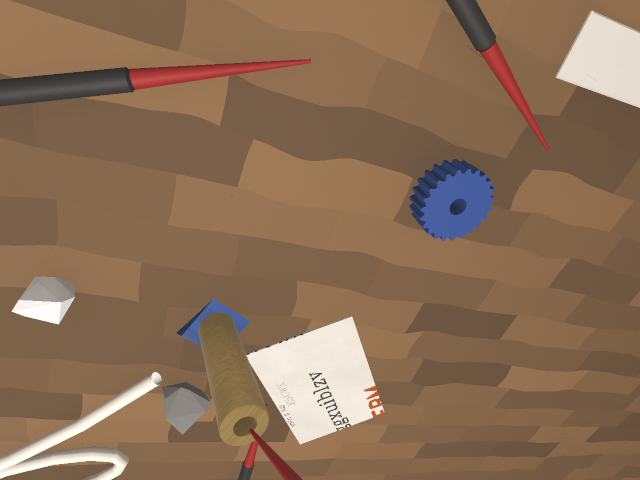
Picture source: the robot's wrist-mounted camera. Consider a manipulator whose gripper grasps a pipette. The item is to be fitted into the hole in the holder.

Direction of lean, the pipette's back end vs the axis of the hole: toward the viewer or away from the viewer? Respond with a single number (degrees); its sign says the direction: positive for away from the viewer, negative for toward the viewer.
-11
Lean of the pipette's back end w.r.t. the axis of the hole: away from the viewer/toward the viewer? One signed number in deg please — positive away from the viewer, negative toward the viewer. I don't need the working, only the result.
-11
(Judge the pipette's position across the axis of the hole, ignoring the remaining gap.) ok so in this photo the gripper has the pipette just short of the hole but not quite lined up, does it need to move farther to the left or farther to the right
farther to the left
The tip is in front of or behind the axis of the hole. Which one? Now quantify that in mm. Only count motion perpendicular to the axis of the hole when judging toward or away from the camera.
Behind, 0.3 mm
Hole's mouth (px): [245, 426]
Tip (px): [250, 430]
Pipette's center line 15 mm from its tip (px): [273, 457]
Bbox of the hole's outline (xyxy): [233, 416, 257, 436]
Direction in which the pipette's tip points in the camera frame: [-0.56, -0.08, 0.82]
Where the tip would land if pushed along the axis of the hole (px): [249, 425]
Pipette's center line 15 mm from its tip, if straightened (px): [263, 472]
